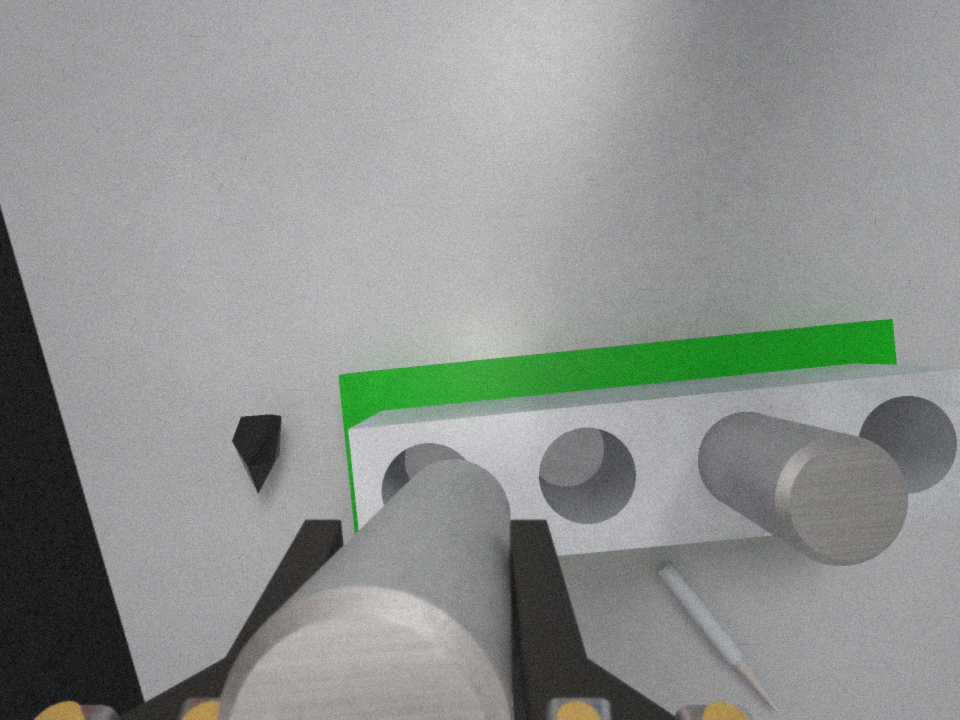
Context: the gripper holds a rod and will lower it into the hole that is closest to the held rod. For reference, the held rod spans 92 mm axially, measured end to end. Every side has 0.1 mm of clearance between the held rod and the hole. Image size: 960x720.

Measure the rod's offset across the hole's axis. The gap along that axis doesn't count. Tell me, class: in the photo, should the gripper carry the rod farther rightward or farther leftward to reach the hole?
It should carry it farther leftward.
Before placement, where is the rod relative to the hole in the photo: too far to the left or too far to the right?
It's too far to the right.
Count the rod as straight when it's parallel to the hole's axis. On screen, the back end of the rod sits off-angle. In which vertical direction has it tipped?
Up
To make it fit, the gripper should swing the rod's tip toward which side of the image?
Left
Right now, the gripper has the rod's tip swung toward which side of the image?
Right
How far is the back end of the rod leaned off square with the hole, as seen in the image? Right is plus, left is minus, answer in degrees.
-2°
